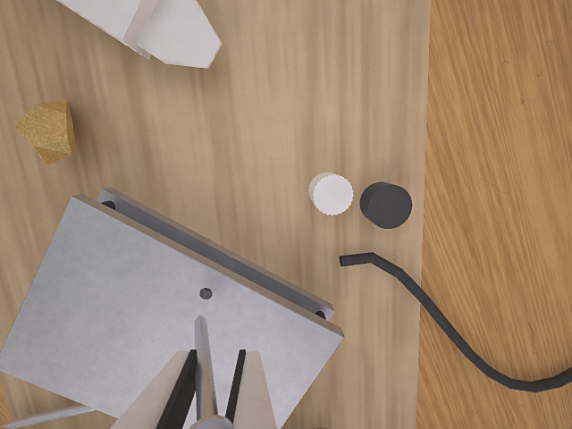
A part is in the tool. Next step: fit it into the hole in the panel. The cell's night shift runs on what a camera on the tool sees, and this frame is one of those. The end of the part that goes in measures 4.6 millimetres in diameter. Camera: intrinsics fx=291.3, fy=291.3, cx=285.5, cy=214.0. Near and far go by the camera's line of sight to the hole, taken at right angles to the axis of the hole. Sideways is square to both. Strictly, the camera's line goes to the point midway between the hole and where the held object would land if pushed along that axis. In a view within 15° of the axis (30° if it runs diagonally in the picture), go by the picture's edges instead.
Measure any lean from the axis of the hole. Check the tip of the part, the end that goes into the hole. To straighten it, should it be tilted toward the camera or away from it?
Toward the camera

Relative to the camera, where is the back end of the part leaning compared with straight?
Toward the camera

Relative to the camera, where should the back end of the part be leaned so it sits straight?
Away from the camera

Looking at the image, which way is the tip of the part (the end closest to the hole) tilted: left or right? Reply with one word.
left

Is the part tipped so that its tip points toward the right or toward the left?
Its tip points toward the left.

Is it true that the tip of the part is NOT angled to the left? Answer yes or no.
no

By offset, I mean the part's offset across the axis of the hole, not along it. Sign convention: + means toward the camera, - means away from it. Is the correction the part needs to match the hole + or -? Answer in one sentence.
The correction is +.

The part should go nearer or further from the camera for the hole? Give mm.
Nearer, 6.5 mm.

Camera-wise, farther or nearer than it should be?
Farther
